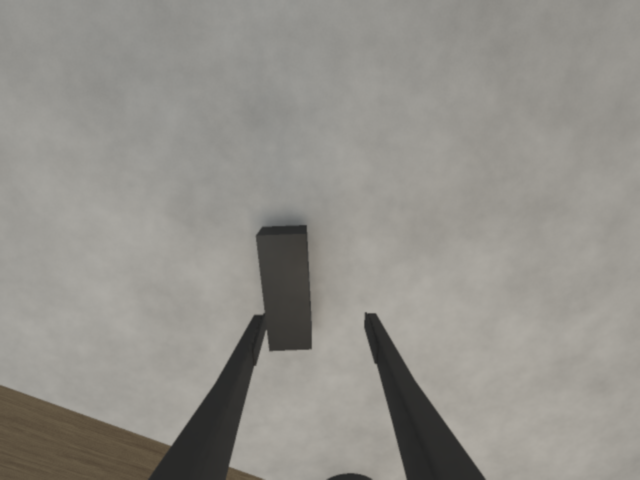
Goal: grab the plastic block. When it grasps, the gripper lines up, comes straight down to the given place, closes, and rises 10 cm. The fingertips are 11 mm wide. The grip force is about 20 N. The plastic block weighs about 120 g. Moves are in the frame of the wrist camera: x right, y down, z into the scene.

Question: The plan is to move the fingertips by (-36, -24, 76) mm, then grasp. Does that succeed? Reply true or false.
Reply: true
